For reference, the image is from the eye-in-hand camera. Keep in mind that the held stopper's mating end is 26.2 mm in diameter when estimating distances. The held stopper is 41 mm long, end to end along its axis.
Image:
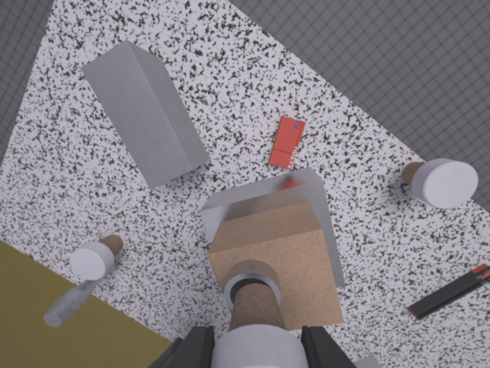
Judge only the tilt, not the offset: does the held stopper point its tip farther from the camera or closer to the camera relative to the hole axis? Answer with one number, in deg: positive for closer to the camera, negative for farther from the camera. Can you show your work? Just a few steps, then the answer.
If it were straight, the held stopper would be seen about 45° from end-on
It's seen about 49° from end-on
Its rear end leans 49 - 45 = 4° farther from the camera, so its tip points closer to the camera
=> 4

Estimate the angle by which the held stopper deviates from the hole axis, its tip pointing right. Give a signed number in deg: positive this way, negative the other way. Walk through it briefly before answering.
Tip at [255, 299]
20 mm back along its center line: [257, 339]
If it were straight, that would be at [253, 336]
The difference has a component of 4.3 px right
At about 2.35 px/mm, that's 4.3 / 2.35 = 1.8 mm
Its rear end leans asin(1.8 / 20) = 5° that way, so its tip points left
=> -5

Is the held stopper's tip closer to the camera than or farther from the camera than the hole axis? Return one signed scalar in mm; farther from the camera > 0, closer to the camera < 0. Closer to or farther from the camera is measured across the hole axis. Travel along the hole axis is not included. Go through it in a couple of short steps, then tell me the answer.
Tip at [255, 299], hole at [251, 296]
Gap along the axis ≈ 13.5 mm
Pushed straight in, it lands at [256, 280]
Its miss has a component of 16.7 px closer to the camera
Scale that way ≈ 1.39 px/mm
Offset = 16.7 / 1.39 = 12.0 mm
=> -12.0
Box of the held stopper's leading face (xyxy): [235, 283, 275, 313]
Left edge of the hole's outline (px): [229, 294]
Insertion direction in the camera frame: [0.09, -0.29, 0.95]
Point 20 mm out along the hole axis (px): [249, 328]
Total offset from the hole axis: 12.2 mm
